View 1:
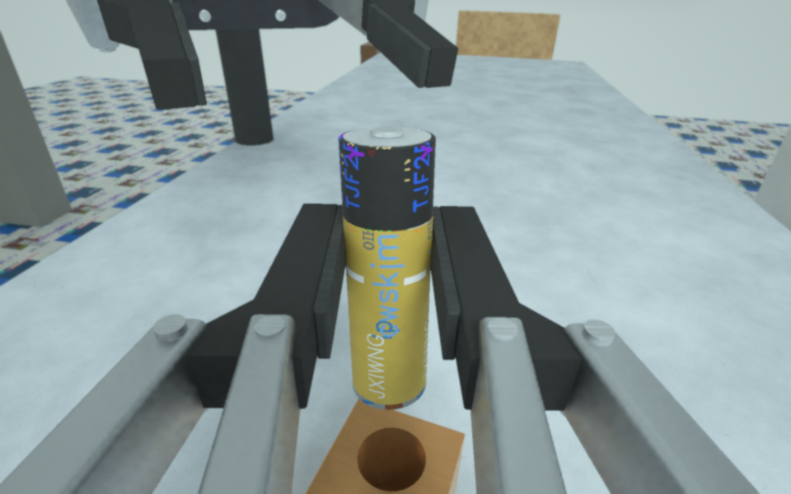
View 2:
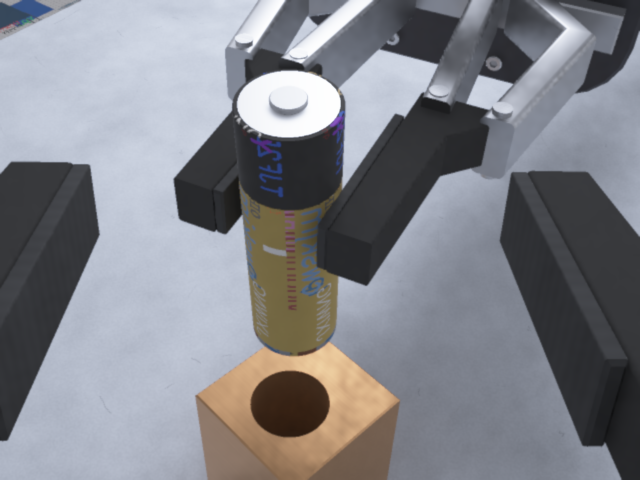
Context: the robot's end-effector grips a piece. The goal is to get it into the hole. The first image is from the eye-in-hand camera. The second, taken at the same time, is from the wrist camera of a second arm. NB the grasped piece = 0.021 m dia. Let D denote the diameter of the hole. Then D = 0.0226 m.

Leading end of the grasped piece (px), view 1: [389, 382]
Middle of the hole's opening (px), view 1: [391, 457]
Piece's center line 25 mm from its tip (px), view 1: [388, 309]
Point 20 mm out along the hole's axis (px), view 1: [392, 417]
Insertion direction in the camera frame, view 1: [-0.03, 0.86, 0.52]
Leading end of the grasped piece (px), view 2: [294, 321]
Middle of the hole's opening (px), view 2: [290, 402]
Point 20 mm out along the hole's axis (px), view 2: [290, 359]
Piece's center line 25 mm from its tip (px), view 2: [293, 258]
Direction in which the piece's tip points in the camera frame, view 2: [-0.01, 0.66, 0.76]
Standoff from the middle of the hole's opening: 35.9 mm
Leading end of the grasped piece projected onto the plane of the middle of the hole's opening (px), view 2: [294, 403]
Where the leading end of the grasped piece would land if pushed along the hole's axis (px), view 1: [387, 458]

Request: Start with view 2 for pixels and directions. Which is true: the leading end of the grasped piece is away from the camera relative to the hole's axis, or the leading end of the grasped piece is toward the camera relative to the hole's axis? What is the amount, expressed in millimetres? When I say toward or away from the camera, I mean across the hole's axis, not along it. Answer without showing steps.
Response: Toward, 0.3 mm

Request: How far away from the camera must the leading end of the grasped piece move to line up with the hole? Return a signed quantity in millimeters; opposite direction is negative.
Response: +0.3

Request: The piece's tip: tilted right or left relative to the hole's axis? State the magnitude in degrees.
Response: Right, 1 degree

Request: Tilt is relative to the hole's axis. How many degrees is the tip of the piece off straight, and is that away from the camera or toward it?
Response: 5°, away from the camera

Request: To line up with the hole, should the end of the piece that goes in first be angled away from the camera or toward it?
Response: toward
